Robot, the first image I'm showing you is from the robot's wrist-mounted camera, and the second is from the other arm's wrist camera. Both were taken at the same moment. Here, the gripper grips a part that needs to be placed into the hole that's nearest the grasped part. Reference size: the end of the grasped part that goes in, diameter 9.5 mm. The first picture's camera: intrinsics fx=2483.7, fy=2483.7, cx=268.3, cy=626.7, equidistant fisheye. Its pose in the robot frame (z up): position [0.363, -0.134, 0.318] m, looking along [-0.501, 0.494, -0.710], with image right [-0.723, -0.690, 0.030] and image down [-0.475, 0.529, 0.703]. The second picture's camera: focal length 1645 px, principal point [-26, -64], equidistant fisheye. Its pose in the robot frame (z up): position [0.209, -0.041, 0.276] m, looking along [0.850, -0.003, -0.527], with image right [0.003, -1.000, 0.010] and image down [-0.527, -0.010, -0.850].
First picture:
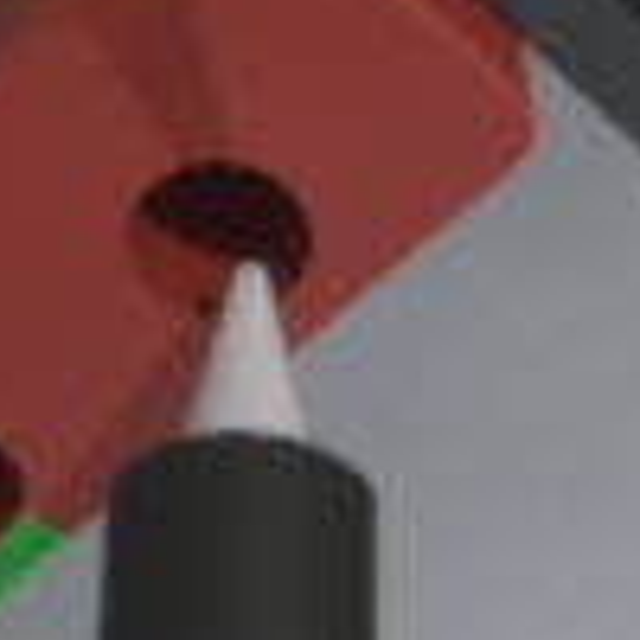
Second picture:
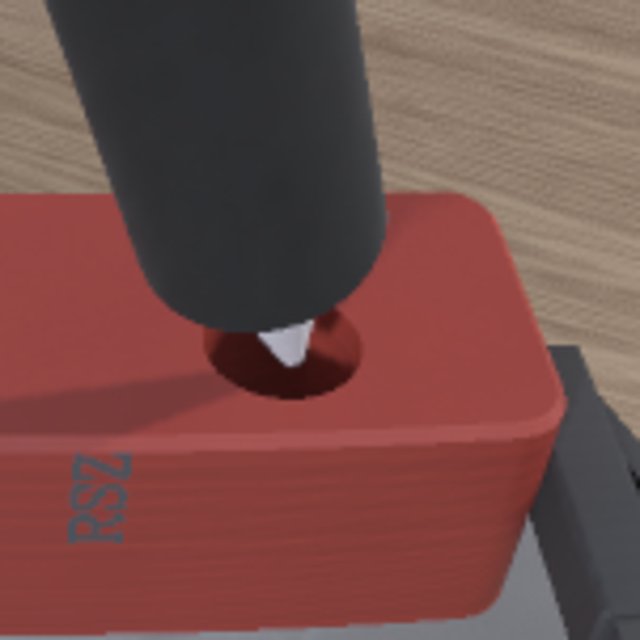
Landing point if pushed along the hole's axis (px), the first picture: [250, 262]
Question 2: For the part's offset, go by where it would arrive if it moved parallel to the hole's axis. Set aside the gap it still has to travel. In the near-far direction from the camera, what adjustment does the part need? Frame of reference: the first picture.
Move it nearer the camera.
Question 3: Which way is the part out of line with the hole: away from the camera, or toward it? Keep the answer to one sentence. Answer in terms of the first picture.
It is out of line away from the camera.
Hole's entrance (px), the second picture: [282, 343]
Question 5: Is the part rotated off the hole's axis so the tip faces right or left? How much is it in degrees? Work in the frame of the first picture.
Right, 0.5°
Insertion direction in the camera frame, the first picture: [0.00, -0.68, 0.73]
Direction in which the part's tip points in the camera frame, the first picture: [0.02, -0.90, 0.43]
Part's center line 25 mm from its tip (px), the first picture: [238, 615]
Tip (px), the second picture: [291, 354]
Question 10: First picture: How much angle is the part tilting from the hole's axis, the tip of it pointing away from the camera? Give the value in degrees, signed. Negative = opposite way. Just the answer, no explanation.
-21.6
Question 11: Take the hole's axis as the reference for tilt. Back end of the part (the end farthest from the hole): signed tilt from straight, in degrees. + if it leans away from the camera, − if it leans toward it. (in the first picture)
21.6°
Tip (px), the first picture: [249, 273]
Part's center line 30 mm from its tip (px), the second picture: [230, 107]
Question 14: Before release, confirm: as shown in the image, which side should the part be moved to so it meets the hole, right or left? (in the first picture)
Left
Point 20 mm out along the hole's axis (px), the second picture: [316, 134]
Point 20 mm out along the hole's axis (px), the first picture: [212, 429]
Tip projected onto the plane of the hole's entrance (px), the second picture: [289, 366]
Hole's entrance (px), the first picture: [219, 241]
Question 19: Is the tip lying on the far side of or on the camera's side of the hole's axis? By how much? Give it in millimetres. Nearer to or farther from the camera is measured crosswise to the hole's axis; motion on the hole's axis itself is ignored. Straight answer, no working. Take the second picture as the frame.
Camera's side, 3 mm
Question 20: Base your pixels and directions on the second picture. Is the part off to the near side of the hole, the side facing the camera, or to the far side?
near
